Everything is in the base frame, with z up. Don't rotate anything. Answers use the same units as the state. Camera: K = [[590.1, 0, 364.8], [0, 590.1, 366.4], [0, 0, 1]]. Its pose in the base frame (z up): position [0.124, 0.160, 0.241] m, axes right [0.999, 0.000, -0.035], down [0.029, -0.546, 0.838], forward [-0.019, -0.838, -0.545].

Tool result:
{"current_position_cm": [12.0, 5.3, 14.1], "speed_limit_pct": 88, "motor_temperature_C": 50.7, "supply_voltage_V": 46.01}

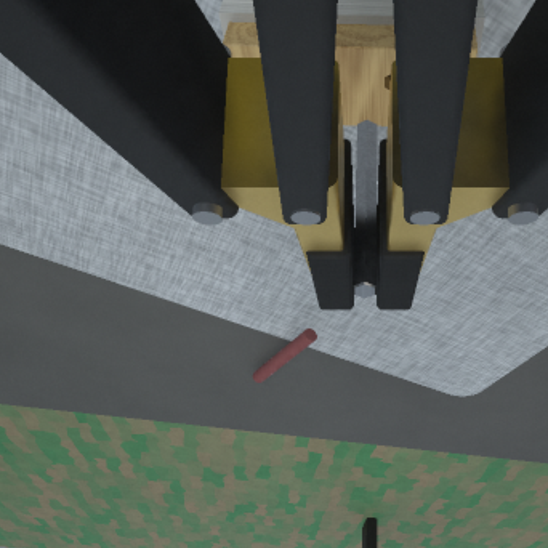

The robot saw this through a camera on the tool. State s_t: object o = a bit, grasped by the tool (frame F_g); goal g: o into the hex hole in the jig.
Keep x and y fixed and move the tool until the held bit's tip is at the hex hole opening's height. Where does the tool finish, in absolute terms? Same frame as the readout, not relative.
[12.0, 5.3, 10.8]

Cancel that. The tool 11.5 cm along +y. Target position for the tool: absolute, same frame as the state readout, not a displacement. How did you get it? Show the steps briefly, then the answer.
Now at [12.0, 5.3, 14.1]
Move by [0.0, 11.5, 0.0]
x: 12.0 + 0.0 = 12.0
y: 5.3 + 11.5 = 16.8
z: 14.1 + 0.0 = 14.1
=> [12.0, 16.8, 14.1]
